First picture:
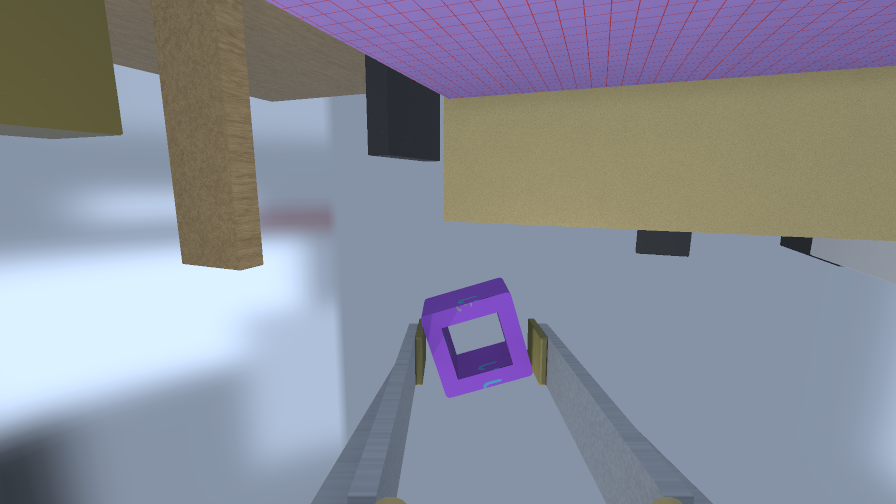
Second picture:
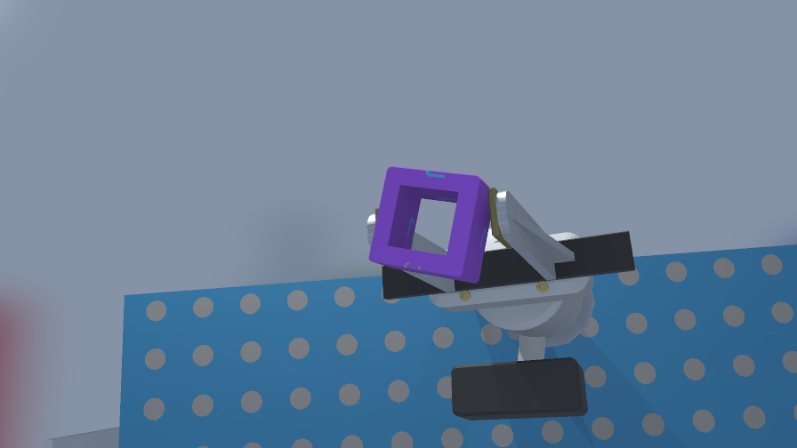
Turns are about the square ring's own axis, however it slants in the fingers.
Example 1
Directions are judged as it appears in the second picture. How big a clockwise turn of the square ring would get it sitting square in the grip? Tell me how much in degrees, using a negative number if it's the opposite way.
-16.9

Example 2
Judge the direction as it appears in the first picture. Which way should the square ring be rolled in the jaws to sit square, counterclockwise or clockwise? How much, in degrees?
clockwise, 16.9°

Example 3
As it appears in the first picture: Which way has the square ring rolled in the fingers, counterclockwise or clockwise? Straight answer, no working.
counterclockwise

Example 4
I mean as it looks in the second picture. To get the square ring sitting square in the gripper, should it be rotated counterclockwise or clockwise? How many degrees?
counterclockwise, 16.9°

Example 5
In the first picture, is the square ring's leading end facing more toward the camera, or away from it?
away
